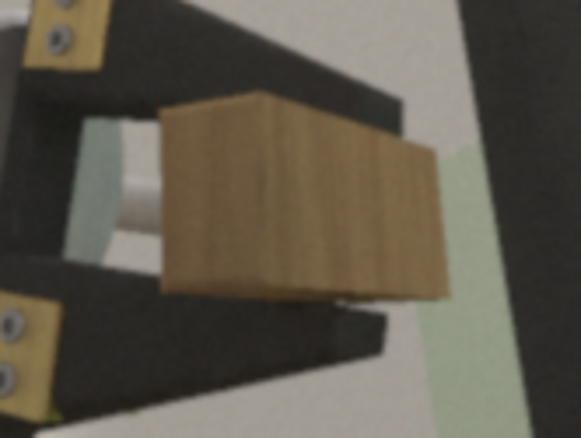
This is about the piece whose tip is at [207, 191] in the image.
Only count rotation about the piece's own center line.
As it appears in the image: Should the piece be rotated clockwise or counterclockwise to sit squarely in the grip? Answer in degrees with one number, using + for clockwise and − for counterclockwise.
11
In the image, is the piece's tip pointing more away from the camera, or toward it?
Toward
